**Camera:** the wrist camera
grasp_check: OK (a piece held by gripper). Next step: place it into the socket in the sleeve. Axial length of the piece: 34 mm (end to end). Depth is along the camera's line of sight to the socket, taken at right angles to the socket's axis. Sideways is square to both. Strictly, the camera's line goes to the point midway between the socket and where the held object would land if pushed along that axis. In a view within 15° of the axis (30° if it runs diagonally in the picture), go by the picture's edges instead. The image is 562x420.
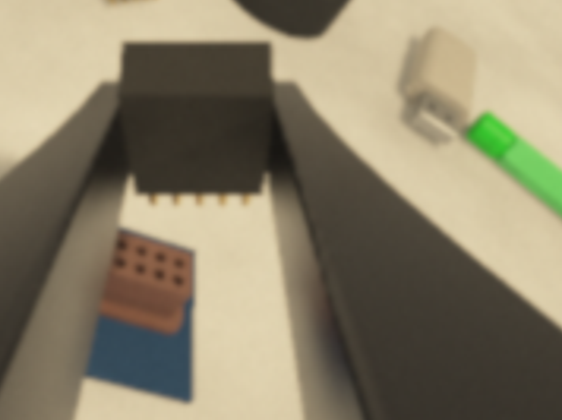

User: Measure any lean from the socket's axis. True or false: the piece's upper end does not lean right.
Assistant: true
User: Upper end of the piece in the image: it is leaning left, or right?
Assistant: left
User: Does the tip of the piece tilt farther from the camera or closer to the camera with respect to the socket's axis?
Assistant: Farther
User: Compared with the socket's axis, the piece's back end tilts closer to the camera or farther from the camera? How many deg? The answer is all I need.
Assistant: 27 degrees closer
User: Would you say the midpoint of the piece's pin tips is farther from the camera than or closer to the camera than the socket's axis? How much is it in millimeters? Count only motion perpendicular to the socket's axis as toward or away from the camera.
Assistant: 1 mm farther
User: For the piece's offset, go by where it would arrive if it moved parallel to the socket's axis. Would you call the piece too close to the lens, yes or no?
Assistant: No
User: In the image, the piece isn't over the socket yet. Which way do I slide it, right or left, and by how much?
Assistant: Left, 1 mm
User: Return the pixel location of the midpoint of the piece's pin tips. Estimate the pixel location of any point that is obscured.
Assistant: (199, 191)
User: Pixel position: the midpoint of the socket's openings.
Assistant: (140, 258)
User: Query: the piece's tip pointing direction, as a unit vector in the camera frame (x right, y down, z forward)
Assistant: [0.00, 0.56, 0.83]
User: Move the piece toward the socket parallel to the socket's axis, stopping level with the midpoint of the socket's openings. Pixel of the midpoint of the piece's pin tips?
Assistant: (149, 257)
